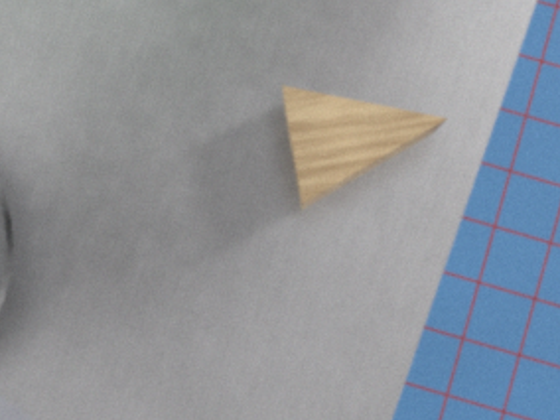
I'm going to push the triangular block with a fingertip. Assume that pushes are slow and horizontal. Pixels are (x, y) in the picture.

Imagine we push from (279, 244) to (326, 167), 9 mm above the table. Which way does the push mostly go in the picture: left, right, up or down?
up

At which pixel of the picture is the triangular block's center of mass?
(341, 142)

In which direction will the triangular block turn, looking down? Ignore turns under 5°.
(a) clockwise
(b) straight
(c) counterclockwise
b
